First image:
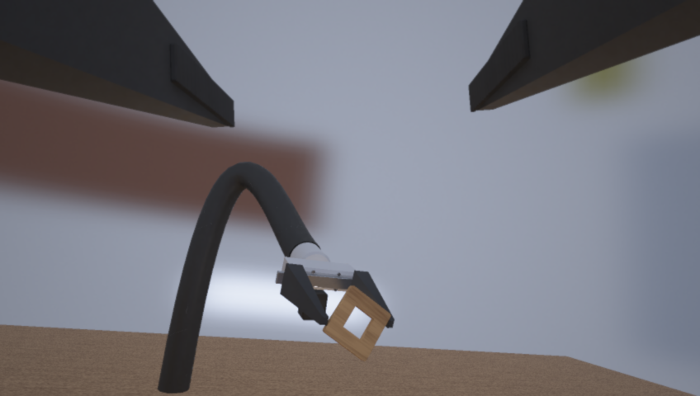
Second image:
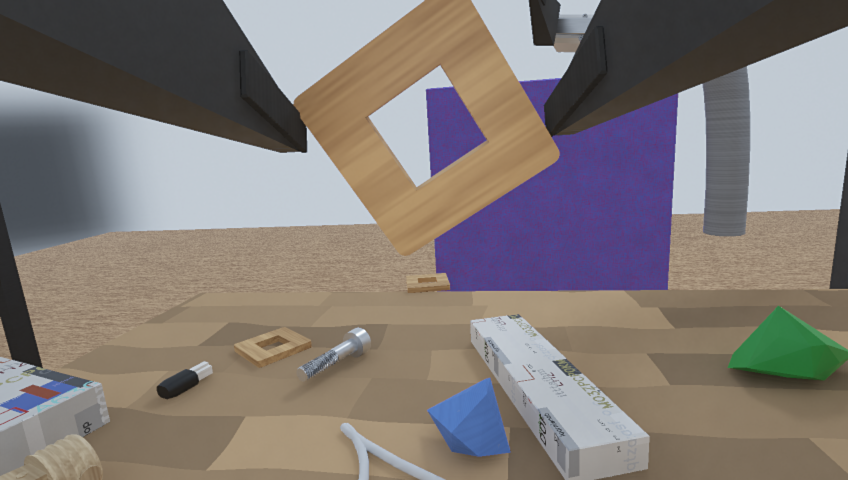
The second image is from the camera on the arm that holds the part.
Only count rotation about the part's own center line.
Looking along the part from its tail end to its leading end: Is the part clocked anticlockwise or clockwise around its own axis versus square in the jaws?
anticlockwise
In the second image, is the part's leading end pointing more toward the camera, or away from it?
away
